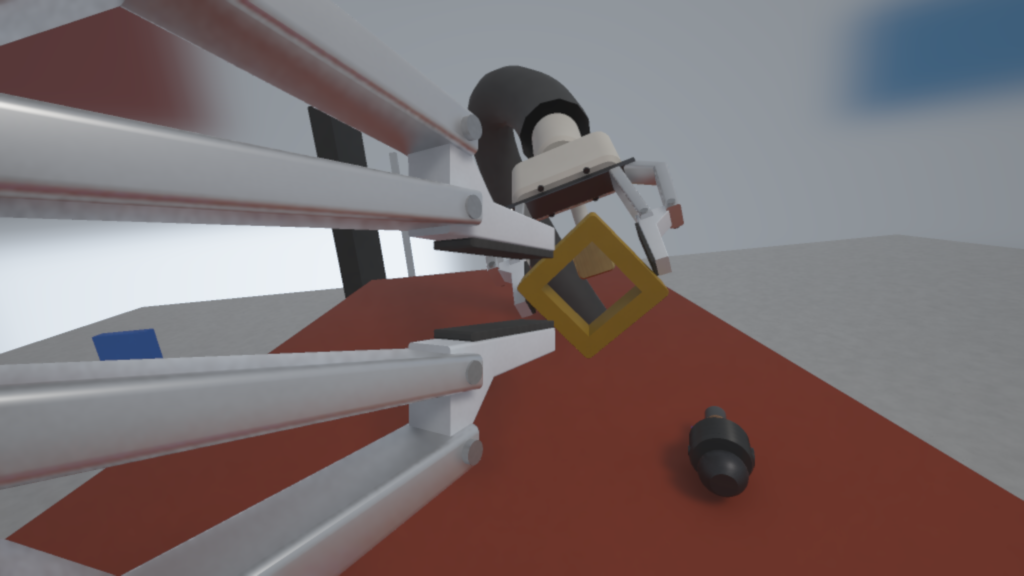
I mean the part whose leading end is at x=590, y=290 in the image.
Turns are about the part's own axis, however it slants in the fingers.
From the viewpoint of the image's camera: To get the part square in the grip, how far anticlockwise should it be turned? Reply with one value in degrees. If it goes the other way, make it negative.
-25
